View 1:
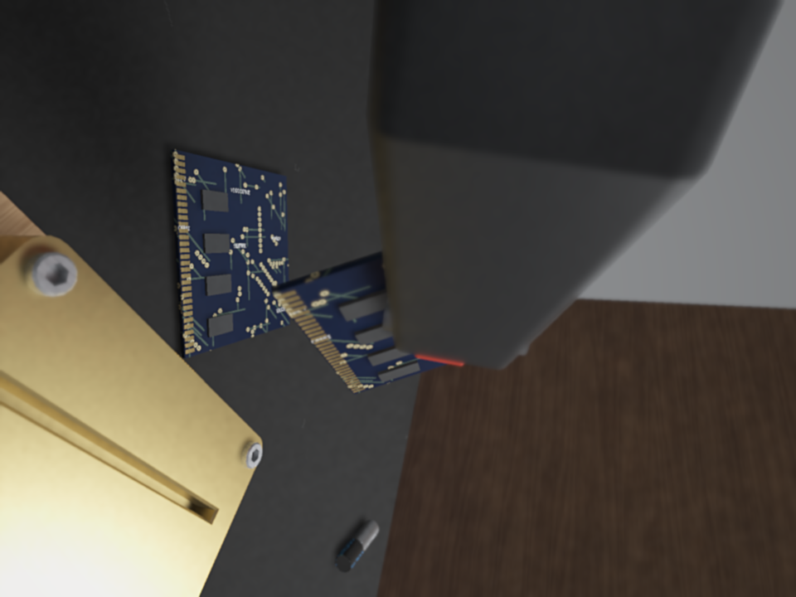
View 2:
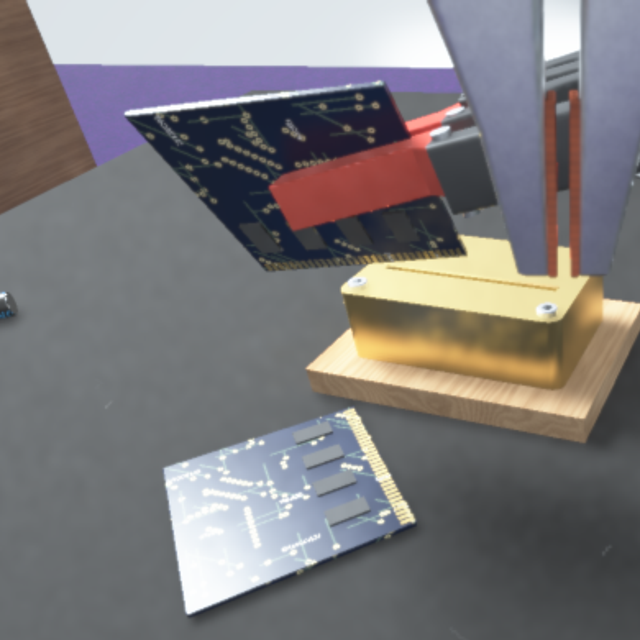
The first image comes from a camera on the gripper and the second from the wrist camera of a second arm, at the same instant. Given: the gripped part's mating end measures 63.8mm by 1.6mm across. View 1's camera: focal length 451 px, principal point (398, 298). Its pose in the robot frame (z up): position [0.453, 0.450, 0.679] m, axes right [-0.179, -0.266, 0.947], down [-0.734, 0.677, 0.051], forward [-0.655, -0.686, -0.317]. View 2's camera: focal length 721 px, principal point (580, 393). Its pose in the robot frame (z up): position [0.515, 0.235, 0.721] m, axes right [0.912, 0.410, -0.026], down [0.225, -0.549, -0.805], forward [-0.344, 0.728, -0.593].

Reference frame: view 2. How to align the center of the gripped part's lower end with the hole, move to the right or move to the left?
Right
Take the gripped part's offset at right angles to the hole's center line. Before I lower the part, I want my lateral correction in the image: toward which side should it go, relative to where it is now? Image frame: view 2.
The right.
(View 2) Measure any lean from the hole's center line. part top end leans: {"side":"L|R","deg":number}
{"side":"L","deg":14}
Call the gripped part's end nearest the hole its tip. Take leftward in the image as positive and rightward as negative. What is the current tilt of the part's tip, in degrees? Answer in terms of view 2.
-14°
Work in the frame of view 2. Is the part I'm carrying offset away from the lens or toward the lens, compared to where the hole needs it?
It's offset toward the lens.
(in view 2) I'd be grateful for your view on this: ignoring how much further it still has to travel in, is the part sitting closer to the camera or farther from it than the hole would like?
closer
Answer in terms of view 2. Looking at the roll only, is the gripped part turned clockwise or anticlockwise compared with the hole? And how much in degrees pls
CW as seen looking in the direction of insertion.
Anticlockwise, 13°
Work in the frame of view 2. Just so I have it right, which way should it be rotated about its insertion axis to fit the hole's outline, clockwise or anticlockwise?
Clockwise
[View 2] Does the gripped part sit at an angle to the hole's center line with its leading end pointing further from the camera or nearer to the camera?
Further
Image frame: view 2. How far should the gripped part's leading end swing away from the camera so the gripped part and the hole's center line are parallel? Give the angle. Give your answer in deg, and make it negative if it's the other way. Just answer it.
-24
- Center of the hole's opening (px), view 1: (128, 464)
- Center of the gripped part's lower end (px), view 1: (322, 353)
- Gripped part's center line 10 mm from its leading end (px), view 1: (360, 341)
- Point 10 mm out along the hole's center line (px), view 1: (170, 473)
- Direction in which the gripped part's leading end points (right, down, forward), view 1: [-0.95, 0.31, 0.00]
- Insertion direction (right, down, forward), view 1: [-0.95, -0.05, 0.32]
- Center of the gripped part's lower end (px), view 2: (365, 262)
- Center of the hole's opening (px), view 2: (469, 277)
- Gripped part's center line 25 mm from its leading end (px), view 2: (325, 206)
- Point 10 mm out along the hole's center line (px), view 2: (466, 250)
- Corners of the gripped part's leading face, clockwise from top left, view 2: (271, 267), (464, 252), (463, 257), (270, 272)
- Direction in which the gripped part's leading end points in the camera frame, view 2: [0.16, 0.45, 0.88]
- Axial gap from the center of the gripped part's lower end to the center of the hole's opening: 21.4 mm
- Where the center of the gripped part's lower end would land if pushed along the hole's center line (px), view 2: (378, 324)
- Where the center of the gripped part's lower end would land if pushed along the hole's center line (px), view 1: (249, 346)
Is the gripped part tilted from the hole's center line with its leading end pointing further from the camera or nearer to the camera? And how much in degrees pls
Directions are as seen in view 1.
Nearer, 12°
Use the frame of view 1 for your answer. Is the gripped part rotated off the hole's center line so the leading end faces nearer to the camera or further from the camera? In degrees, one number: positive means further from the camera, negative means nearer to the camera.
-12
